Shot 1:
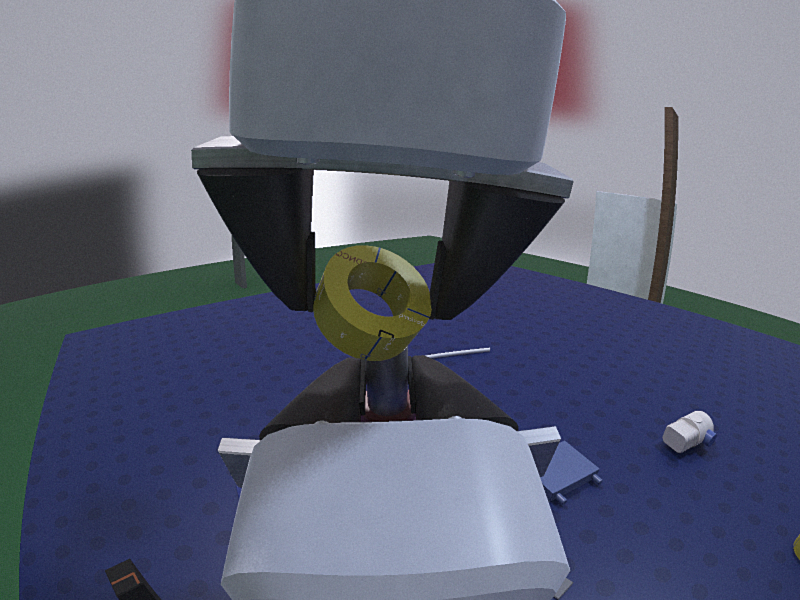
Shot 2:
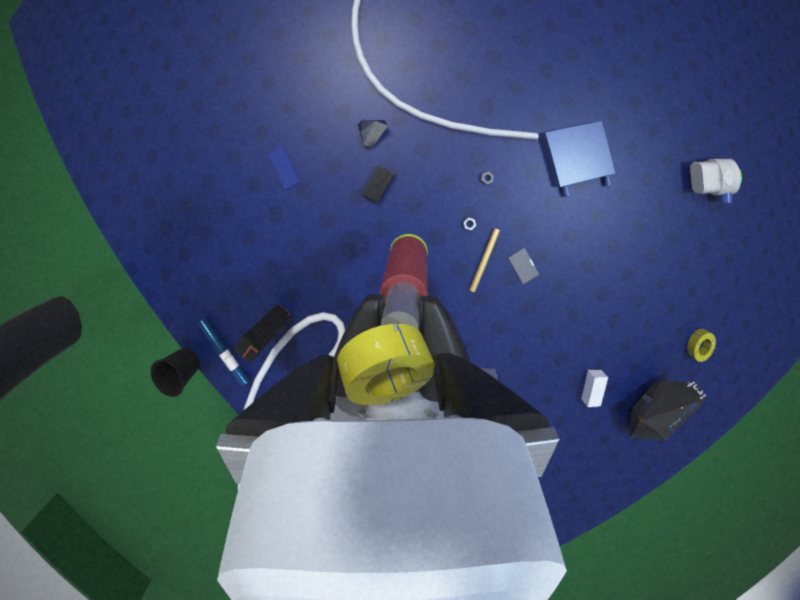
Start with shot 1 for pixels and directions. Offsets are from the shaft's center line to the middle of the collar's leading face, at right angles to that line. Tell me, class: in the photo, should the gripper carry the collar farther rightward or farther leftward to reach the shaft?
It should carry it farther rightward.

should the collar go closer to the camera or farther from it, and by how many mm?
farther from the camera, 3 mm

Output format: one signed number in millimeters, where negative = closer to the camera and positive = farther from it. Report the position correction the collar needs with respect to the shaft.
3

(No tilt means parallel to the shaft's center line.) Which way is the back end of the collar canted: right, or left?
It's canted right.

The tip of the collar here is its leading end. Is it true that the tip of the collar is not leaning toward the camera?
Yes

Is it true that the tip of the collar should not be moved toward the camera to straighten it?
No

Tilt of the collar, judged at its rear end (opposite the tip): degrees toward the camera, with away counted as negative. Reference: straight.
24°
